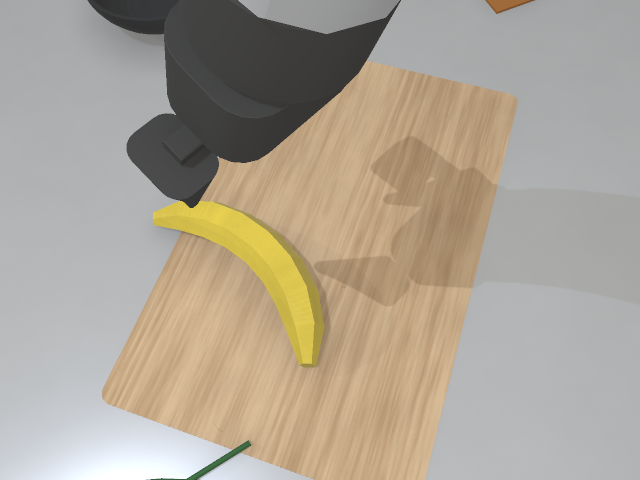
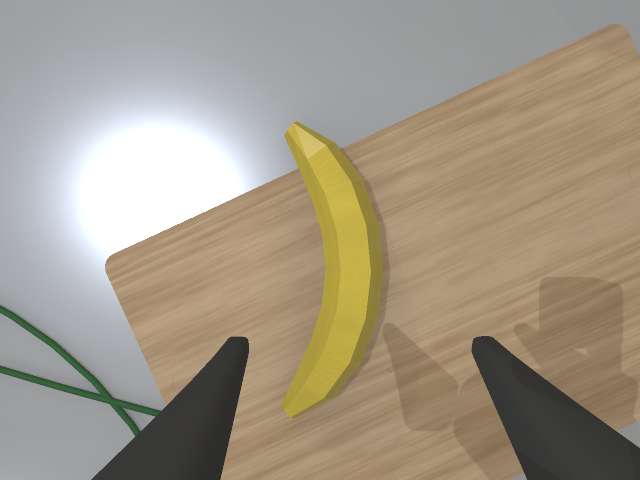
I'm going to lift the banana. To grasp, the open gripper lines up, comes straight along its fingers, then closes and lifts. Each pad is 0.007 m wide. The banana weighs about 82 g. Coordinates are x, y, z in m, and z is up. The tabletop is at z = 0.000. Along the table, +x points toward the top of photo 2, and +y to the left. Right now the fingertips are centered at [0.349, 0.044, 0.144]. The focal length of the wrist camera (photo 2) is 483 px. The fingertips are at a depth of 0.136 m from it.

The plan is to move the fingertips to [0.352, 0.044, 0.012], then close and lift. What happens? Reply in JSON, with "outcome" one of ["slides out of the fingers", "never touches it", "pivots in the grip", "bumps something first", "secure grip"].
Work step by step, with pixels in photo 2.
Open fingertips: [286, 290] and [400, 290]
Their height above the table: 0.012 m
Way in: clear.
The fingers overlap it by 0.017 m from their tips.
Width at the pads: 0.031 m
Once gripped, the pads press on it about 10° from head-on.
Weight: about 82 g
Center of mass: [338, 270]
The pads can hold that.
Answer: {"outcome": "secure grip"}
